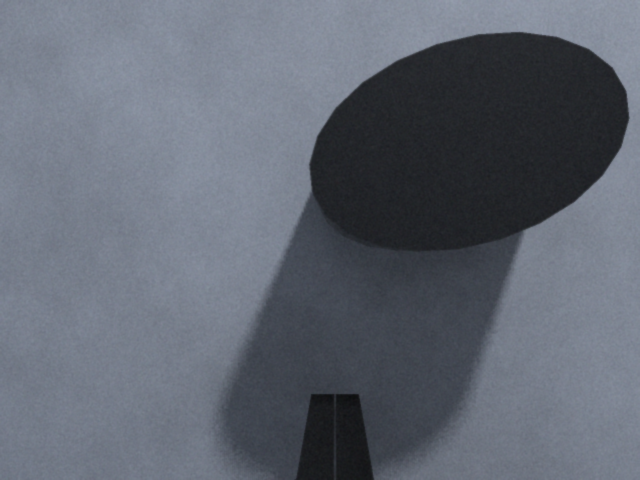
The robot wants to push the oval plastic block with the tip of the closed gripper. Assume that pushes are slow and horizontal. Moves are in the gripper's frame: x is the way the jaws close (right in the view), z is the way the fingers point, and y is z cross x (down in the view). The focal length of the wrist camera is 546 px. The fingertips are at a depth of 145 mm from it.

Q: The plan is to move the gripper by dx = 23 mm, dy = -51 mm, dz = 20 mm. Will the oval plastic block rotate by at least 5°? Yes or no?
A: No

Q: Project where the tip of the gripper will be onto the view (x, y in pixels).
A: (422, 206)

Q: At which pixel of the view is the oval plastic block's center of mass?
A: (447, 158)

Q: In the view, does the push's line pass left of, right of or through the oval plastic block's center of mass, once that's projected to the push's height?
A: Through it
